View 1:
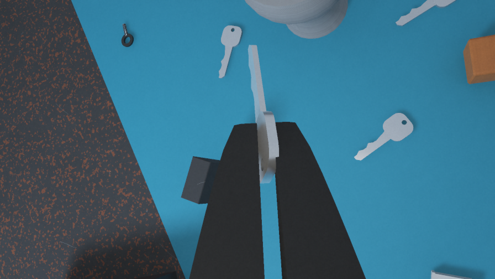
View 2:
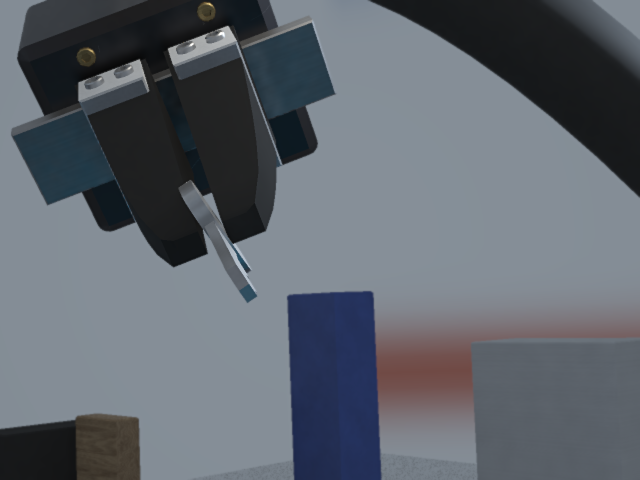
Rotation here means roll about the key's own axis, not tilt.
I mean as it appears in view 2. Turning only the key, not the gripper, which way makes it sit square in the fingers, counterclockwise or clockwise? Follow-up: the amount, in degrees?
clockwise, 12°
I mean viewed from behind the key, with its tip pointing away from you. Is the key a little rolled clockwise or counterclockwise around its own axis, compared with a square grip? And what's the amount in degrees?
clockwise, 12°
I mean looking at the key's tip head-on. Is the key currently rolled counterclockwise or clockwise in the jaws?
counterclockwise
